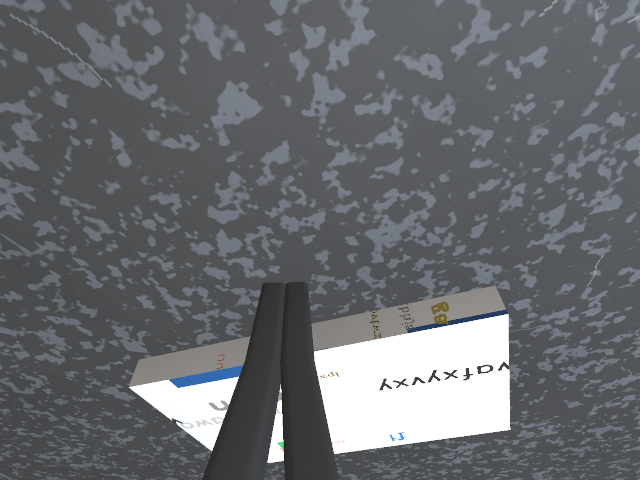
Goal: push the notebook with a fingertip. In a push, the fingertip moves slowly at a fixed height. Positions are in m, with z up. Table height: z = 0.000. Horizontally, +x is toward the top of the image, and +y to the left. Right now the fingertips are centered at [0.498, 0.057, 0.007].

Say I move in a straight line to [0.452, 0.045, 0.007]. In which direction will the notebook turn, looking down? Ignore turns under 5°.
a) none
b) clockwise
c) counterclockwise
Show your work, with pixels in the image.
The push goes from [286, 295] to [322, 373].
In the image, it goes mostly down.
The center of mass is at [335, 396].
The push's line passes through the center of mass.
Pushing down, through the center of mass, slides it with almost no turn.
Answer: a

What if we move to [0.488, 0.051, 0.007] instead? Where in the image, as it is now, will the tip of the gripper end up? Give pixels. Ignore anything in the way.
[305, 316]

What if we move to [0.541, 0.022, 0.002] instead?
[417, 170]

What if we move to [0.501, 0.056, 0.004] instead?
[289, 283]
